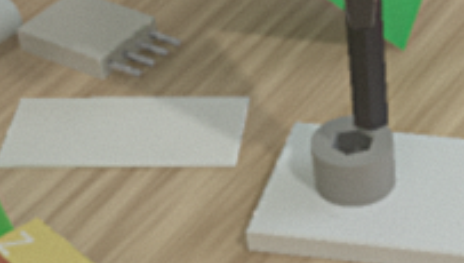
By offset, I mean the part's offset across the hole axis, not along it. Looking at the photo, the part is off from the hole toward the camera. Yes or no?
Yes

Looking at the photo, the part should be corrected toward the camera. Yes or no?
No

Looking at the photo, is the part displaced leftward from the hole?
No

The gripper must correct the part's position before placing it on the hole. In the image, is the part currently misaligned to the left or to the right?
To the right

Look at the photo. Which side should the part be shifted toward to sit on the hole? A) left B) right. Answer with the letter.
A

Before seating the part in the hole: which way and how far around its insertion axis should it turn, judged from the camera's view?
clockwise 15°
